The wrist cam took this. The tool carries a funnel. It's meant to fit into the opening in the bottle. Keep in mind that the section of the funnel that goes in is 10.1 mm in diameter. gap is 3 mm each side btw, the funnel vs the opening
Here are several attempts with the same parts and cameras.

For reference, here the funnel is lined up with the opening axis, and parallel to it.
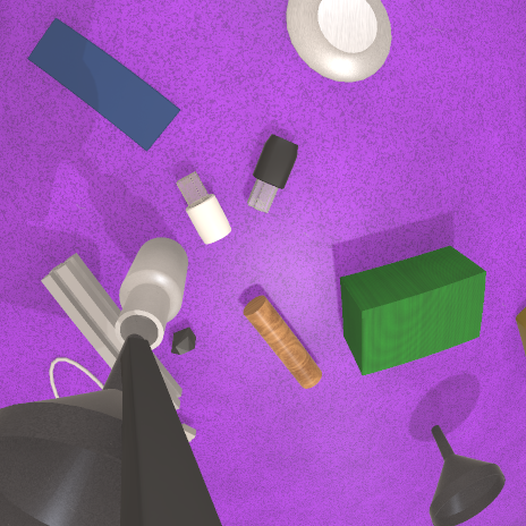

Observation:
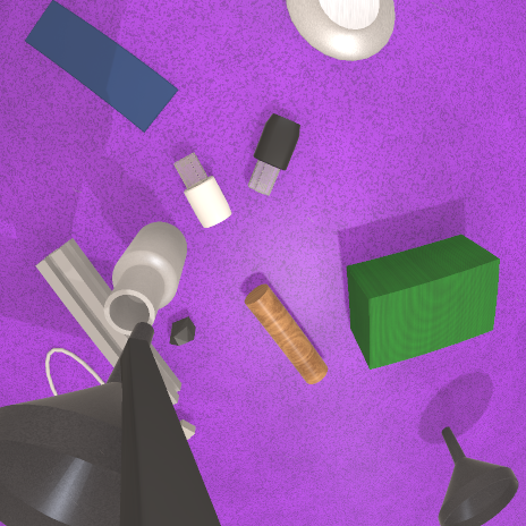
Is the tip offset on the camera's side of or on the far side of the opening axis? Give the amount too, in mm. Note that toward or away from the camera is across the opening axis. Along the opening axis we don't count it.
3 mm to the far side

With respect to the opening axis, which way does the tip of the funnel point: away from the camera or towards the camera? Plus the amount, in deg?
5° towards

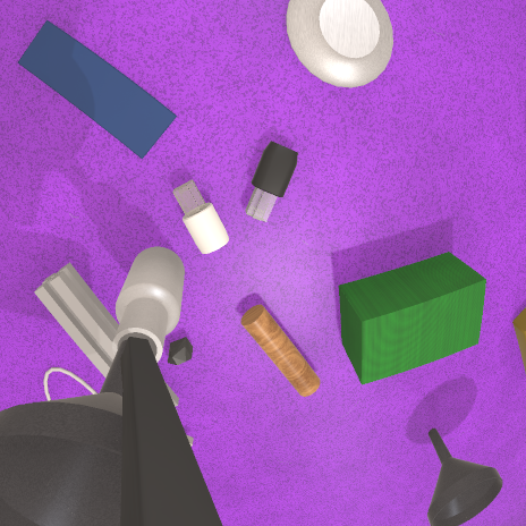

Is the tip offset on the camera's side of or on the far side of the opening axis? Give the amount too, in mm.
0 mm

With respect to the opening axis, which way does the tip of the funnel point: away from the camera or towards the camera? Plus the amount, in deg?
3° away
